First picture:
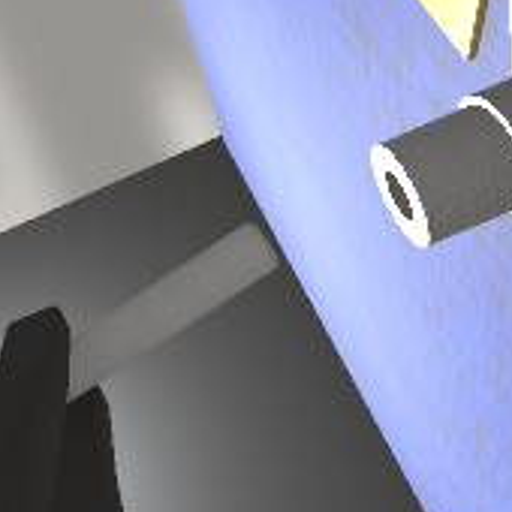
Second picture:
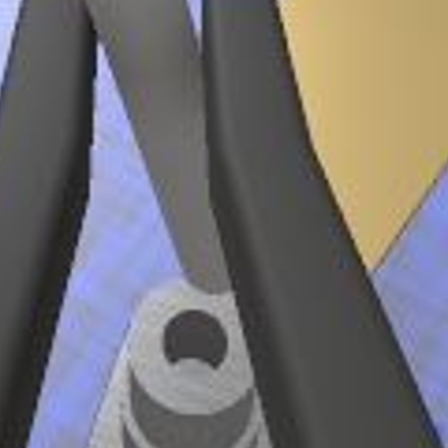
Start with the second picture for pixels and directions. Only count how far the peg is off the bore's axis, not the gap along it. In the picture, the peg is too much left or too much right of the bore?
Too much right

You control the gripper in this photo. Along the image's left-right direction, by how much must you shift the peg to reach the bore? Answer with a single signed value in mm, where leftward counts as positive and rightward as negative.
+3.1 mm

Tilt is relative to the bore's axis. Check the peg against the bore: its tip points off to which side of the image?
Right

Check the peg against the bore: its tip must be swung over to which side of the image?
Left

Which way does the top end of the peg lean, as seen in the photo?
Left
